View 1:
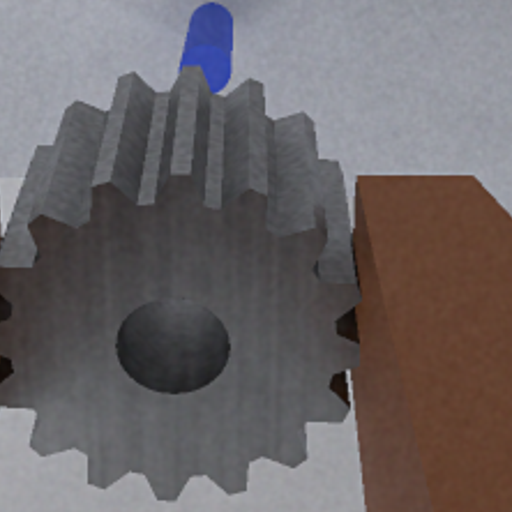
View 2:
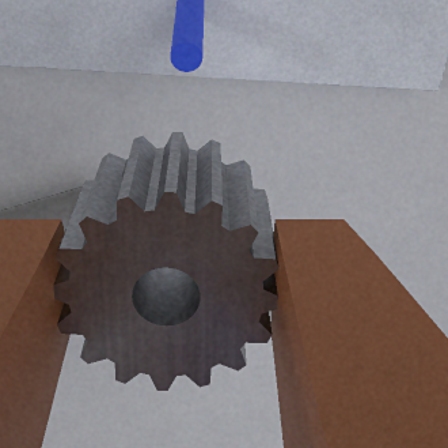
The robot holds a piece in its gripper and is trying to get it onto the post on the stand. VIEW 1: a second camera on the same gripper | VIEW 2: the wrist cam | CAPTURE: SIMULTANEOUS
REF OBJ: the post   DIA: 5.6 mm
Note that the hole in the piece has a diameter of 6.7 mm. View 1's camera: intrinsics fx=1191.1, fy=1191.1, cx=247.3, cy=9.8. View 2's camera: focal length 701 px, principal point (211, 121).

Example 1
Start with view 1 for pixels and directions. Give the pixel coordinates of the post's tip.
(205, 70)

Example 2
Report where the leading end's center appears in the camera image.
(185, 214)

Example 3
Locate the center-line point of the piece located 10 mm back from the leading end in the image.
(177, 297)

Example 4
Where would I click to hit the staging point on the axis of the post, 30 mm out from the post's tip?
(193, 152)

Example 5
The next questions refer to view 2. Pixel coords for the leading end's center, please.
(173, 222)

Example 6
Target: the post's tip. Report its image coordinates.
(186, 57)

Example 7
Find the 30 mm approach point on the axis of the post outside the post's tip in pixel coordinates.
(178, 155)

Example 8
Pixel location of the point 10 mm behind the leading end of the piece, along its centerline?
(168, 268)

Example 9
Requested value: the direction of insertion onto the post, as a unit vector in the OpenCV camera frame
[0.00, -0.52, 0.85]

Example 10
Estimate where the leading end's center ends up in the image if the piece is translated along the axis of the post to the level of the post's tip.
(186, 56)

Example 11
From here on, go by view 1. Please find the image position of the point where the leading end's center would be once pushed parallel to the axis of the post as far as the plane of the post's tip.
(205, 71)

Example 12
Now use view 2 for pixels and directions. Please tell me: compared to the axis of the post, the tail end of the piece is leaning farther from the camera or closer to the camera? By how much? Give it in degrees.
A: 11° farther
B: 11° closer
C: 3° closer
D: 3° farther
B
